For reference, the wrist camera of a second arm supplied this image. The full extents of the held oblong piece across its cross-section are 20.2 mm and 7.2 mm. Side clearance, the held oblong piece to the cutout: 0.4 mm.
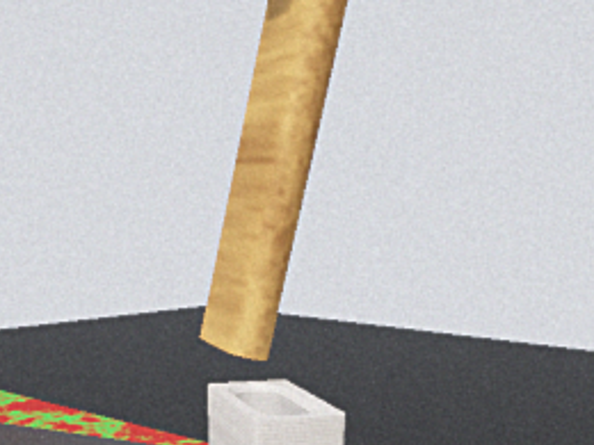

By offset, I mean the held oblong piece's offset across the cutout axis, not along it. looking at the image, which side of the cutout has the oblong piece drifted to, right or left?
left
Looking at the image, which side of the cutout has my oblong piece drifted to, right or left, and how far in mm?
Left, 6.3 mm
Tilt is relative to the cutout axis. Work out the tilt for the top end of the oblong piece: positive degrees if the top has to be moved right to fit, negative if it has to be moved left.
-13°
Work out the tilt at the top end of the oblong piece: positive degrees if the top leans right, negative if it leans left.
+13°
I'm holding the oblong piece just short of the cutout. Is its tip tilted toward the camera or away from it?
Toward the camera.
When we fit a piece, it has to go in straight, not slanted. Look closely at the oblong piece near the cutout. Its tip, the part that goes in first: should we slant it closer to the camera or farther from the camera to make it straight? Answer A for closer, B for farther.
B
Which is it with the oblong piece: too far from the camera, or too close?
Too far from the camera, 17.3 mm.
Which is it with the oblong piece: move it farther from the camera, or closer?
Move it closer to the camera, 17.3 mm.
